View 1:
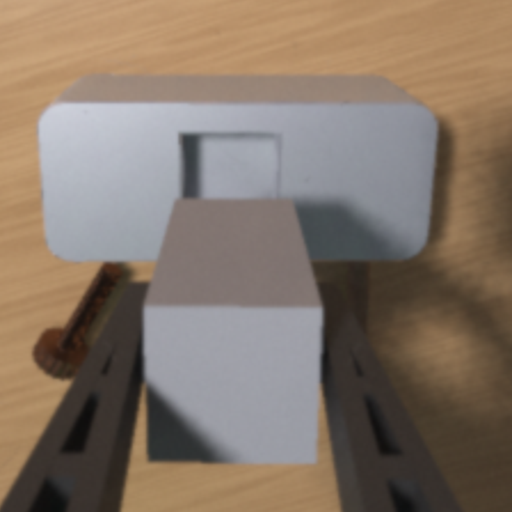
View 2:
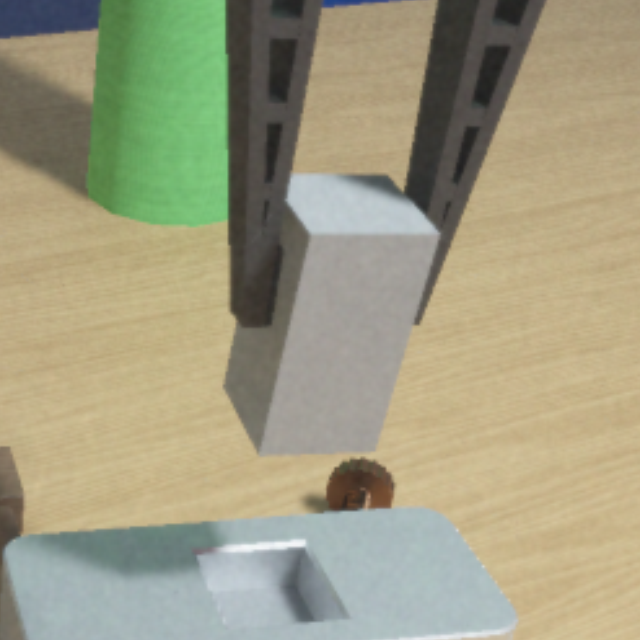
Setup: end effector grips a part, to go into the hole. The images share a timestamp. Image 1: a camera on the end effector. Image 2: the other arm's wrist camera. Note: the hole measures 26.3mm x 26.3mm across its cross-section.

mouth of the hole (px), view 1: [230, 181]
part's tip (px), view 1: [233, 253]
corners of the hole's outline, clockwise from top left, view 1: [182, 135], [278, 135], [275, 224], [183, 225]
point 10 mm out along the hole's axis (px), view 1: [231, 193]
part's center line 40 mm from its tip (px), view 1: [232, 353]
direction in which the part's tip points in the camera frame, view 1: [0.00, -0.21, 0.98]
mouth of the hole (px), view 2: [268, 582]
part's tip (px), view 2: [297, 418]
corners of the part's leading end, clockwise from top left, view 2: [222, 386], [332, 384], [375, 452], [258, 456]
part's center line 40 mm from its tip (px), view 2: [340, 246]
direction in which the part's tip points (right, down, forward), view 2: [-0.10, 0.80, 0.59]
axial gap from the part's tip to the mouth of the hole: 42.4 mm
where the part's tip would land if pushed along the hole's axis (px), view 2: [267, 577]
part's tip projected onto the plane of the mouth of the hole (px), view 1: [229, 187]
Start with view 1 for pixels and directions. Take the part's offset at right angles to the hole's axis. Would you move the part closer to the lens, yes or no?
Yes
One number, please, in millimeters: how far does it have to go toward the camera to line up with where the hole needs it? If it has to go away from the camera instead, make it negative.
+1.9 mm
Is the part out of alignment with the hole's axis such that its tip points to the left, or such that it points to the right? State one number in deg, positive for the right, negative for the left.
2
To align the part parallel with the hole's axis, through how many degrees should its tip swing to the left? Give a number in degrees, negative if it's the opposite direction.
2
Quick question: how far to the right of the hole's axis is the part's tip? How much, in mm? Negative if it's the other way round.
-0.4
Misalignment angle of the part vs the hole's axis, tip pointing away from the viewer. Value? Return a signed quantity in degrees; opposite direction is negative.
3
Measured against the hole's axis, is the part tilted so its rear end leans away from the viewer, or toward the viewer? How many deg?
toward, 3°
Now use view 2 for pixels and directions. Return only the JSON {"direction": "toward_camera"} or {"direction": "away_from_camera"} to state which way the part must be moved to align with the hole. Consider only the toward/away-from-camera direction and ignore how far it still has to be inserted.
{"direction": "toward_camera"}
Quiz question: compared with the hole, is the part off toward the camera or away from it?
Away from it
